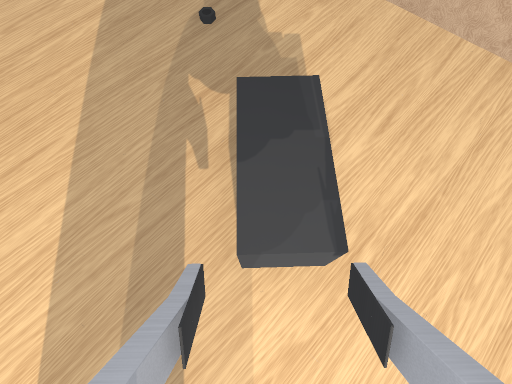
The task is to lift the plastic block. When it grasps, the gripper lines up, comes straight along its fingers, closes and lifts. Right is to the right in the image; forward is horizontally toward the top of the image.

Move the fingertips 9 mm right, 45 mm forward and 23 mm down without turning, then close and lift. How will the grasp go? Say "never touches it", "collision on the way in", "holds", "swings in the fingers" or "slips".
holds

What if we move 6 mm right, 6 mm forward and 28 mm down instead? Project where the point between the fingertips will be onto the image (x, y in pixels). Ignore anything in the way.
(283, 272)

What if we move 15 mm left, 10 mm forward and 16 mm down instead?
(247, 264)
